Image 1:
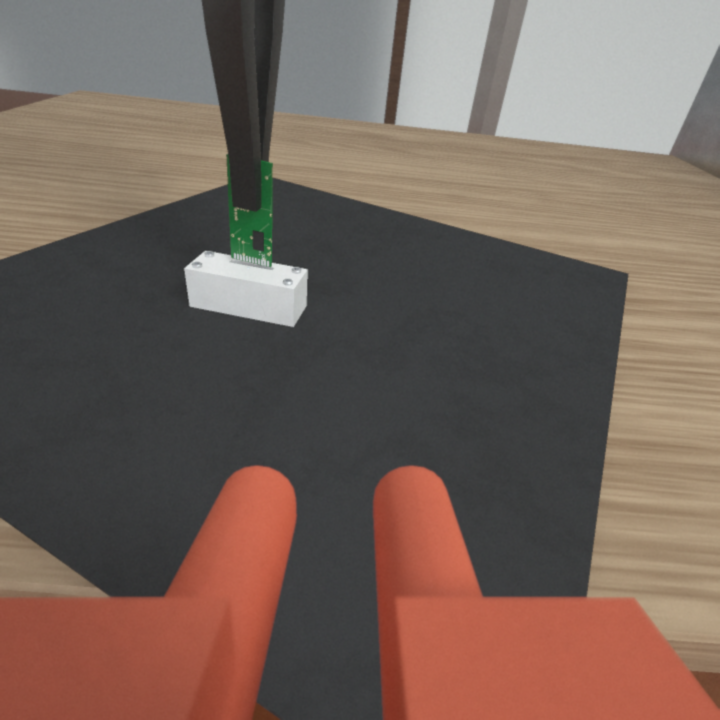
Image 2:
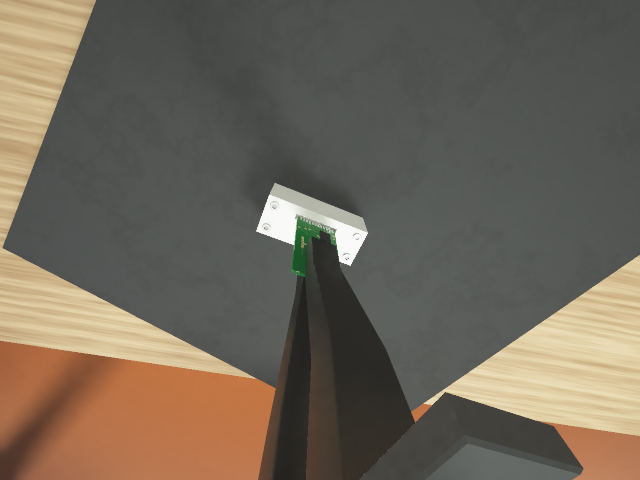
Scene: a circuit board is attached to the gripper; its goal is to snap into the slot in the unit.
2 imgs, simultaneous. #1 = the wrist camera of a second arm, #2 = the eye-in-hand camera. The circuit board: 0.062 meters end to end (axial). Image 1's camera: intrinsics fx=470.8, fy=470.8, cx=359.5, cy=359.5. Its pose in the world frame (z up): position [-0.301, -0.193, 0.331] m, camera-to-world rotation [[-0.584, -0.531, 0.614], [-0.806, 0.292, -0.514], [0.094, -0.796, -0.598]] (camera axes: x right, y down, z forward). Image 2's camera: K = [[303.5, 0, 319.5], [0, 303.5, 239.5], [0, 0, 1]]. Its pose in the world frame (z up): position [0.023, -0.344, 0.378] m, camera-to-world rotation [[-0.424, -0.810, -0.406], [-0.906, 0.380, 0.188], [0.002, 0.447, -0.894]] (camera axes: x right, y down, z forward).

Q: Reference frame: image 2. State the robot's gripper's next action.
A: Roll the circuit board 2° anticlockwise, as seen from its rear end. Then push it straight in.
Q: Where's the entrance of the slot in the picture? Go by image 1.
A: (251, 264)
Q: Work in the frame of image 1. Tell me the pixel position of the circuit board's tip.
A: (251, 262)
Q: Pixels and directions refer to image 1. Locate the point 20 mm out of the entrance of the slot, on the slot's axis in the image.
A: (250, 234)
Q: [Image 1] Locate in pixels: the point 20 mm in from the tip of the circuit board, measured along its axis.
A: (250, 232)
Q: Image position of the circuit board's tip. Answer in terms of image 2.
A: (315, 224)
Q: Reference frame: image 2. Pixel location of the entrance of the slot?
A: (315, 224)
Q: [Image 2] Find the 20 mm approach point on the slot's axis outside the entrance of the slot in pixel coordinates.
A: (315, 237)
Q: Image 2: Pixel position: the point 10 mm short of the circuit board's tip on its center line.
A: (316, 231)
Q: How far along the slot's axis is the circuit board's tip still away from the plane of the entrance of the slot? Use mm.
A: 2 mm
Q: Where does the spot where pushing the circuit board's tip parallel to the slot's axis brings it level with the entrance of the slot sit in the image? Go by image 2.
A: (316, 223)
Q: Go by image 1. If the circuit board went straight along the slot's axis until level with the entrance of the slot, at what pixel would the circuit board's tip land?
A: (251, 264)
